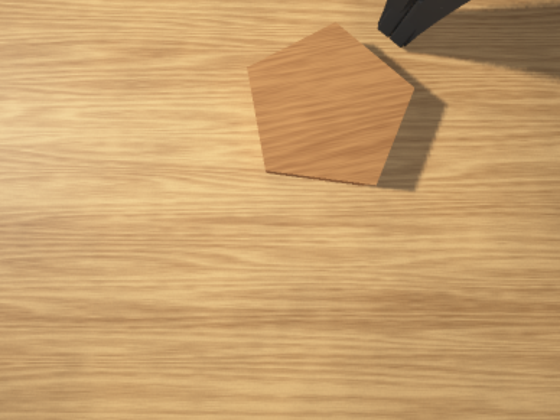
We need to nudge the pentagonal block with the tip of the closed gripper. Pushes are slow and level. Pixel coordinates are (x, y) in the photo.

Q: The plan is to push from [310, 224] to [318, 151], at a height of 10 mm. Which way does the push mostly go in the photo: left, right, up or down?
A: up

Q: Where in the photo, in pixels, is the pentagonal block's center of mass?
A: [324, 109]

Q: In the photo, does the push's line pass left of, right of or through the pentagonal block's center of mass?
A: Through it

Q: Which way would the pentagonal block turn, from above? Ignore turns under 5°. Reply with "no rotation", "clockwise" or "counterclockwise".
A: no rotation
